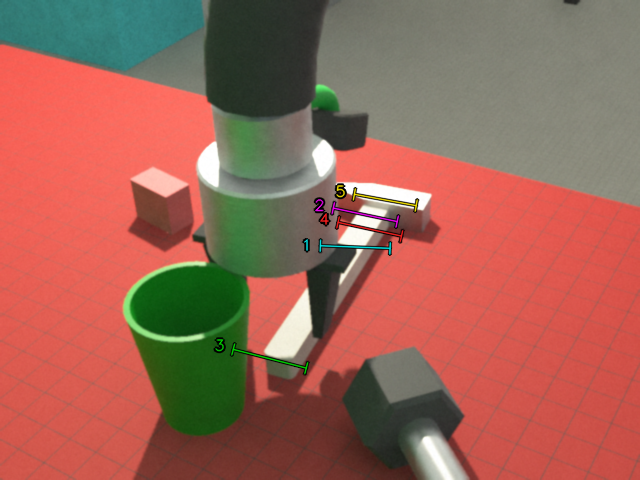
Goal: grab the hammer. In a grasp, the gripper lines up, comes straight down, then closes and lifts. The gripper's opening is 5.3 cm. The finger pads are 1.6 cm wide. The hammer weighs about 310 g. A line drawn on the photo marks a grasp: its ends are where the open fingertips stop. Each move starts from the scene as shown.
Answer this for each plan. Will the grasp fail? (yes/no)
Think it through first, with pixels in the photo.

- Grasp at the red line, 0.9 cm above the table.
Open fingertips: [338, 222] and [401, 236]
Way in: clear.
The fingers overlap it by 0.8 cm from their tips.
Width at the pads: 1.9 cm
Once gripped, the pads press on it head-on.
Weight: about 310 g
Center of mass: [378, 214], 1.9 cm horizontally from the middle of where it's gripped
The pads can hold that.
Answer: no

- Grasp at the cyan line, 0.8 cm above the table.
Open fingertips: [320, 245] and [390, 248]
Way in: clear.
The fingers overlap it by 0.9 cm from their tips.
Width at the pads: 2.5 cm
Once gripped, the pads press on it head-on.
Weight: about 310 g
Center of mass: [378, 214], 4.3 cm horizontally from the middle of where it's gripped
The pads can hold that.
Answer: no
